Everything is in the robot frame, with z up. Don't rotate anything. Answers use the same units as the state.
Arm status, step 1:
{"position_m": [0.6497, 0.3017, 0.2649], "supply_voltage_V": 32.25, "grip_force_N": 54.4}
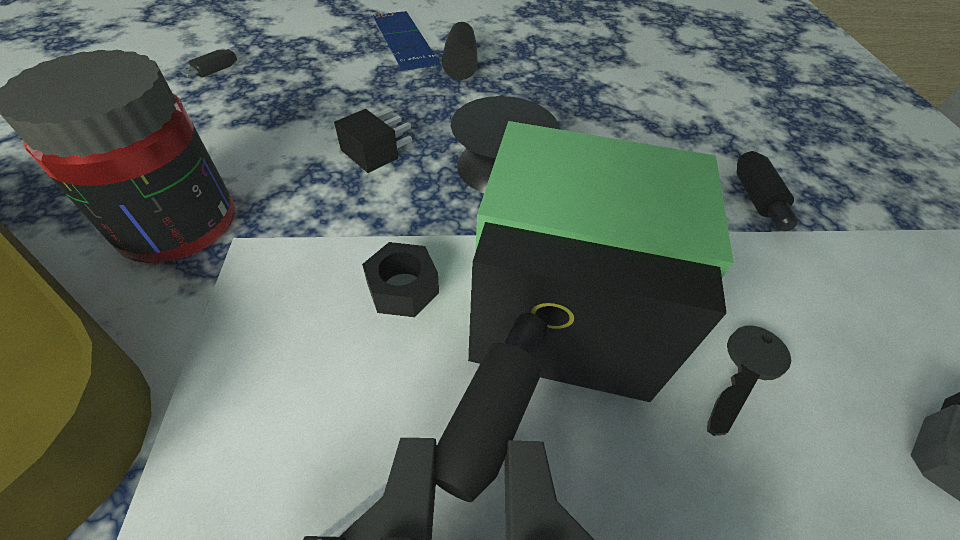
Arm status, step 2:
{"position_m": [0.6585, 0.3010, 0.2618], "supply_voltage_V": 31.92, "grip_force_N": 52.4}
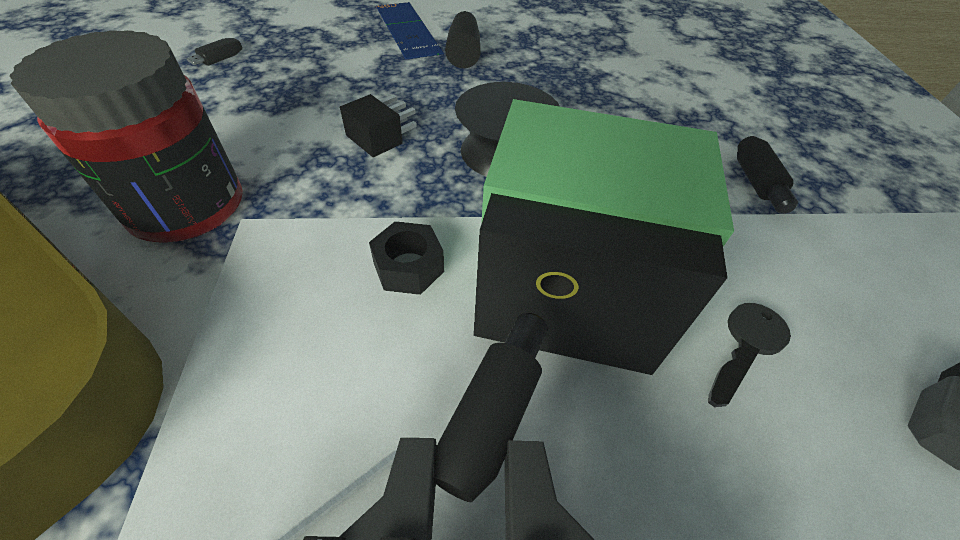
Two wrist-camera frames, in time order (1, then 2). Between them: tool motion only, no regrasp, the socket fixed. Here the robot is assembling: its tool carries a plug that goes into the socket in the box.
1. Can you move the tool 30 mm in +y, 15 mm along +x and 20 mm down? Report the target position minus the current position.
[0.0150, 0.0300, -0.0200]
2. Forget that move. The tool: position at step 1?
[0.6497, 0.3017, 0.2649]
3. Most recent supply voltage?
31.92 V
